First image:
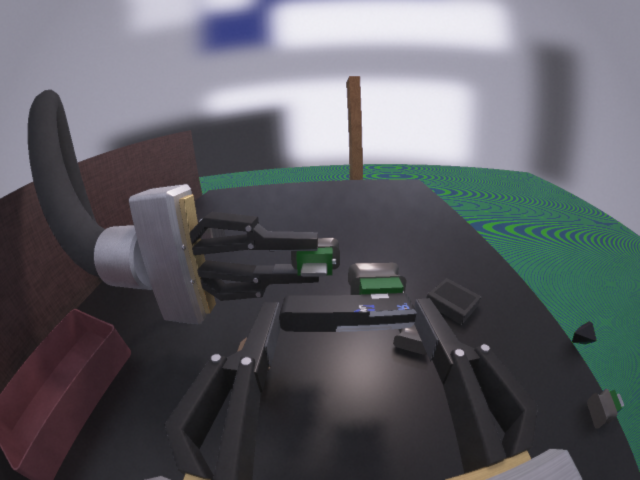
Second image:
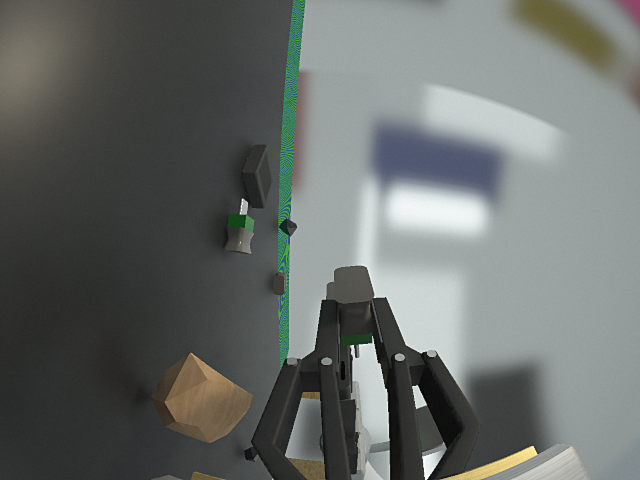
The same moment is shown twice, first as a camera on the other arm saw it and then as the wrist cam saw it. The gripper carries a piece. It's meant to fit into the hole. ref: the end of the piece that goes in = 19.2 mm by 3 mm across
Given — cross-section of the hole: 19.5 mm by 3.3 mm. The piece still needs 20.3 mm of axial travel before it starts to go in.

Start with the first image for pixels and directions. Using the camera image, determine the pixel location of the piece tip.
(313, 274)
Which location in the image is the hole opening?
(309, 301)
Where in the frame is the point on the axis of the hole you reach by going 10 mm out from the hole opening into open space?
(310, 293)
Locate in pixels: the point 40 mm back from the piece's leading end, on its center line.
(315, 254)
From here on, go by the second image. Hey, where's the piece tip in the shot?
(356, 348)
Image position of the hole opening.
(342, 370)
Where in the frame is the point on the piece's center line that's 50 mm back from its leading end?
(352, 288)
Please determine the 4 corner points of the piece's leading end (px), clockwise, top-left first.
(353, 340), (357, 340), (359, 357), (355, 358)
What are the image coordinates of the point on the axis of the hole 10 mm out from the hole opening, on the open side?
(342, 361)
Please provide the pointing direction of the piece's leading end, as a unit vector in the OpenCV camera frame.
[0.12, 0.93, 0.35]
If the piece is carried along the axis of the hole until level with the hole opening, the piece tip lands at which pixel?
(356, 367)
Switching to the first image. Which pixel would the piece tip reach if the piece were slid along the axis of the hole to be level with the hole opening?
(312, 288)
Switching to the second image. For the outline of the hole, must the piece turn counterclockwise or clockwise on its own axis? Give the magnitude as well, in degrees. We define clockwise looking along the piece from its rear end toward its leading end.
0°
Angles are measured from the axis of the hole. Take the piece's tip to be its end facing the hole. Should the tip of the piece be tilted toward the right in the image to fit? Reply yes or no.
no
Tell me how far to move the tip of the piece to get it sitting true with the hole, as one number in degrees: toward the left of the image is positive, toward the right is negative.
2°
